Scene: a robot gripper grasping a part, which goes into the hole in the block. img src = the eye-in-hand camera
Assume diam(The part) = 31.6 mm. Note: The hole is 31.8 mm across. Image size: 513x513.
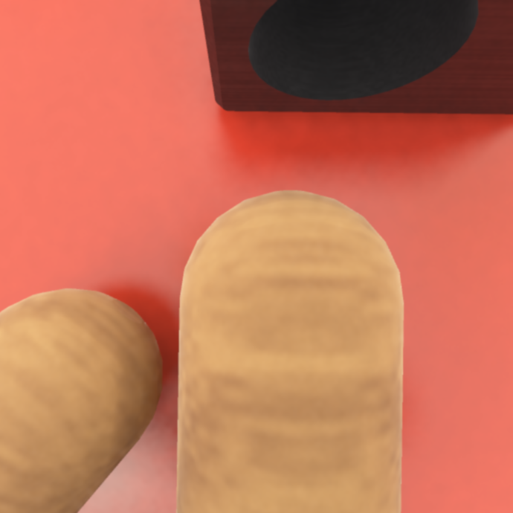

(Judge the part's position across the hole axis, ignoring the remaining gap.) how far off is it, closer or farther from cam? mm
closer, 2.7 mm
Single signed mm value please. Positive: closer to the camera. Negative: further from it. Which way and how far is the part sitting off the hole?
2.7
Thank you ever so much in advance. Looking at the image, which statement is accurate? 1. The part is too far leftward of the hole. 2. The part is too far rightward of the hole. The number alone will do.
1
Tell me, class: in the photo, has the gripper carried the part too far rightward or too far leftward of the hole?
It has carried it too far leftward.
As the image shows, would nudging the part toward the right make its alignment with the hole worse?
No
